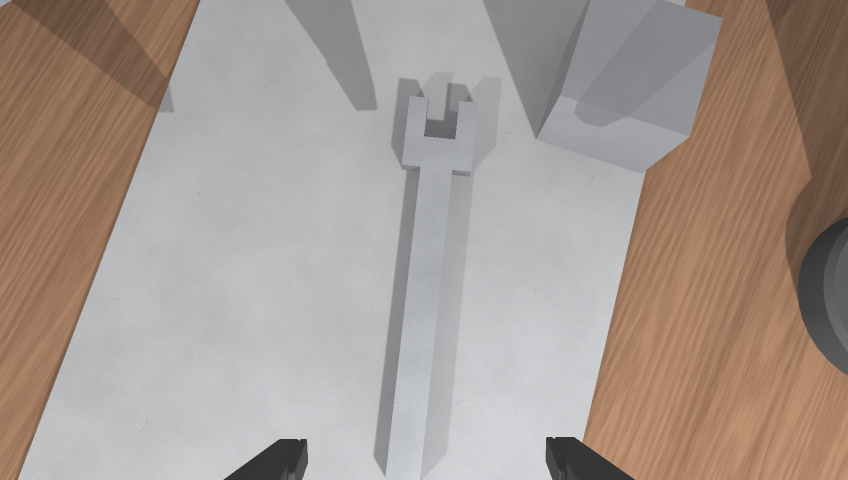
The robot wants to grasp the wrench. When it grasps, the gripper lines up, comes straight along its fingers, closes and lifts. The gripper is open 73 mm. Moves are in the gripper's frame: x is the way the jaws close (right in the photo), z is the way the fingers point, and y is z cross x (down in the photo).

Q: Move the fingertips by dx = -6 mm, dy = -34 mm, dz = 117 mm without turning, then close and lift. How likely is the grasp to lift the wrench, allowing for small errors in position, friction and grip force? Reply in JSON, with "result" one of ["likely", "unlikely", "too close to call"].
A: {"result": "too close to call"}

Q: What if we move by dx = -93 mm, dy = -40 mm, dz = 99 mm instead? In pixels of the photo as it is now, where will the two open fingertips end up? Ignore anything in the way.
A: [143, 258] and [302, 257]

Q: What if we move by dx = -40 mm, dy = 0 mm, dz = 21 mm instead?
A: [201, 419] and [414, 417]
